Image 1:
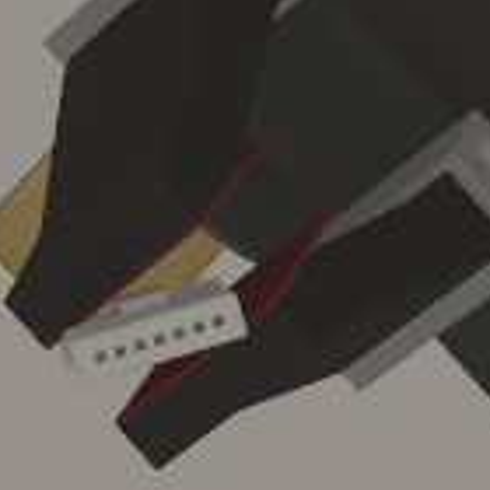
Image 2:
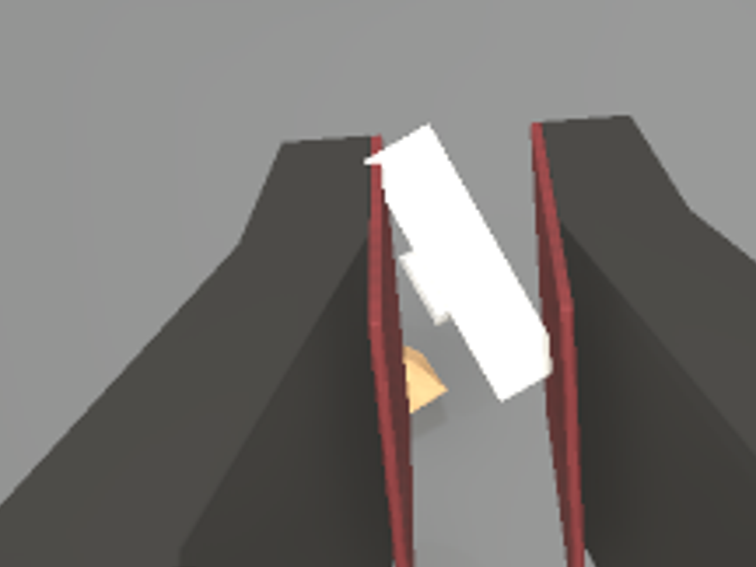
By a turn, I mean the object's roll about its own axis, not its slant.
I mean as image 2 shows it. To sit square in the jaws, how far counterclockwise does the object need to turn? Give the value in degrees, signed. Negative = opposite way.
-25

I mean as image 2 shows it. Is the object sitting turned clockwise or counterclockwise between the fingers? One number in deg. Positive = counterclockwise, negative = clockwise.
25

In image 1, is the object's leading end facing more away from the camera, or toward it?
Toward

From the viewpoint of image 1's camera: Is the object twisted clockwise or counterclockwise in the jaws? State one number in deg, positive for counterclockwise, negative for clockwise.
-25
